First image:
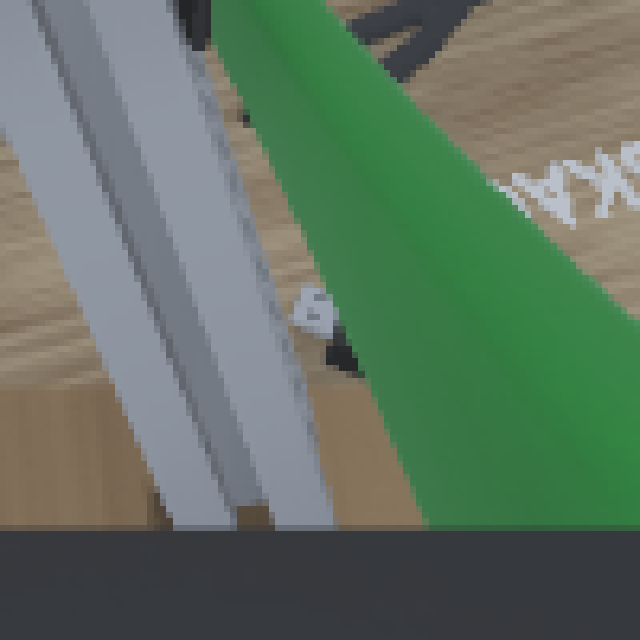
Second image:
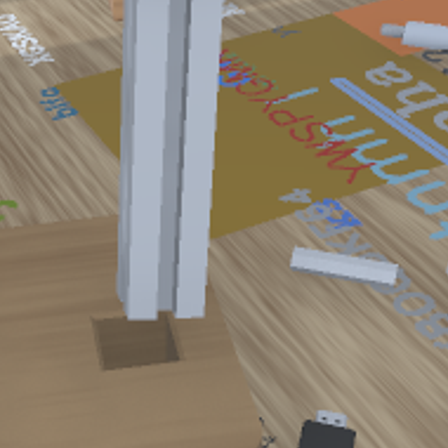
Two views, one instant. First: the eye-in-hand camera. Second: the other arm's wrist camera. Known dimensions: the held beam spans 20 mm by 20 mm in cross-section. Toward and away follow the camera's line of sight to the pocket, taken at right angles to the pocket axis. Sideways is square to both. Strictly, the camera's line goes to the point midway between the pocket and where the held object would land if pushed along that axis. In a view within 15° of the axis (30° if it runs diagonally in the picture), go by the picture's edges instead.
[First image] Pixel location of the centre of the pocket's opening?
x=236, y=556

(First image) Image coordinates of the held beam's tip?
x=249, y=474

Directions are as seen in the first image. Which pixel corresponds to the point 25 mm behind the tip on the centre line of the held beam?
x=211, y=370

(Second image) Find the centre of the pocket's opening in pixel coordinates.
x=136, y=336

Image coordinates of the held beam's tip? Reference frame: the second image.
x=158, y=304

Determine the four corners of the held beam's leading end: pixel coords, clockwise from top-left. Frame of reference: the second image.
x=116, y=291, x=187, y=289, x=203, y=317, x=128, y=319

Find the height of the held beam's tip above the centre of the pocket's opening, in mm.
11.9

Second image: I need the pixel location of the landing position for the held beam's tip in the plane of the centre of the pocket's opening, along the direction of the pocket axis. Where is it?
x=159, y=336

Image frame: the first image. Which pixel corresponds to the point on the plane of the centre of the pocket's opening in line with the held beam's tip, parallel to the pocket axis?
x=236, y=512

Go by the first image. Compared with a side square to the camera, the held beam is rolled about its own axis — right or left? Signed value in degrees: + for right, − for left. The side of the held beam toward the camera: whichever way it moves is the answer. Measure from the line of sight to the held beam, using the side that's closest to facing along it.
-10

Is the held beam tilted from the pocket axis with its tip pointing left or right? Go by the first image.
Right

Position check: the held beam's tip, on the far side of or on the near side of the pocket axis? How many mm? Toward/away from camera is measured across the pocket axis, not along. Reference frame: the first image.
6.0 mm to the far side

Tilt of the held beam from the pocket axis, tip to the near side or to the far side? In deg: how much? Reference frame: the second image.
20 degrees to the near side

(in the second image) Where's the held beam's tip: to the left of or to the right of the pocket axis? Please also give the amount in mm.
6.3 mm right

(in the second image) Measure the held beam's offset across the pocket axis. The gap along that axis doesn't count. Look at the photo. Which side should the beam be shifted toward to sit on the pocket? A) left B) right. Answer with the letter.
A
